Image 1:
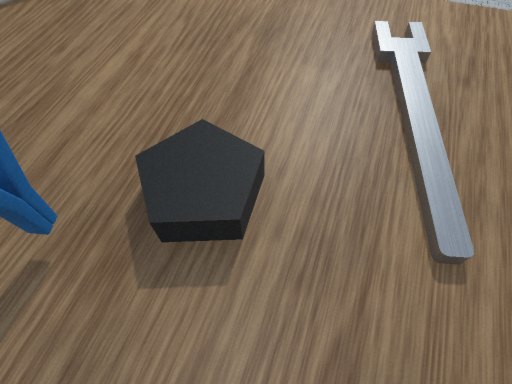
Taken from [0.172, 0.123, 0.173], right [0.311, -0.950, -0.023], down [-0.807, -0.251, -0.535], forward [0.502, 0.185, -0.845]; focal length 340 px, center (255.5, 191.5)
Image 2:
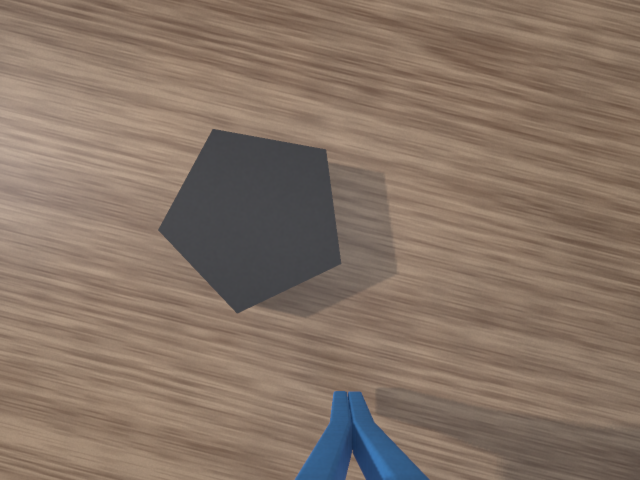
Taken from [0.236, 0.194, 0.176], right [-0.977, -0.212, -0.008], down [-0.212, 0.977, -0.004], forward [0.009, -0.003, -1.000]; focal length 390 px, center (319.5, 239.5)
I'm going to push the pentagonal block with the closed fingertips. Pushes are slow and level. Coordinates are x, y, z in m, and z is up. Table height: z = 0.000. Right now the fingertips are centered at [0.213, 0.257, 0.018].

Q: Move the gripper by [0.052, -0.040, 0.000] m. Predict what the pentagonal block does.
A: It slides, and turns clockwise by about 15° (seen from above).
